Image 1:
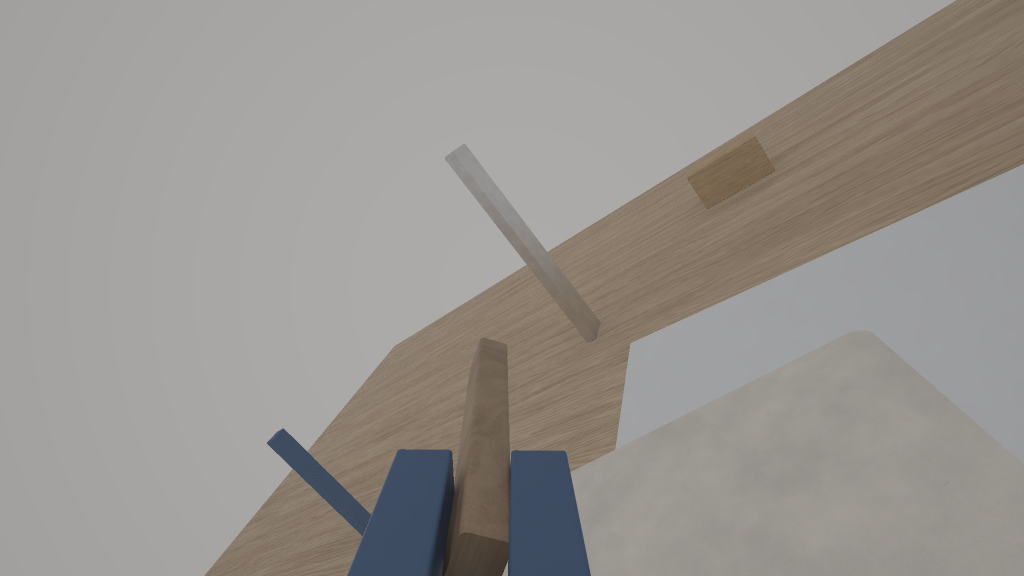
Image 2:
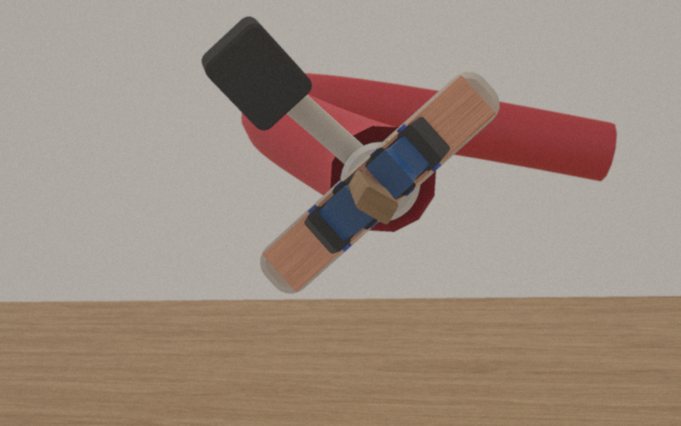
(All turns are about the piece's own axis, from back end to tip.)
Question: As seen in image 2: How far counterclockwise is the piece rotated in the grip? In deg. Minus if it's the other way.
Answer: 18
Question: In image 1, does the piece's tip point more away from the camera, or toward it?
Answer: away
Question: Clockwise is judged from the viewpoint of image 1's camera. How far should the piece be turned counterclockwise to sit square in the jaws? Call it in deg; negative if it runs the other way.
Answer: 18
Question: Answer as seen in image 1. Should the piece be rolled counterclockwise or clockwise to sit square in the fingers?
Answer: counterclockwise
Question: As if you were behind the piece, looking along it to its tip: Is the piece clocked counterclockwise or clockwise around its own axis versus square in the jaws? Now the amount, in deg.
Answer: 18 deg clockwise
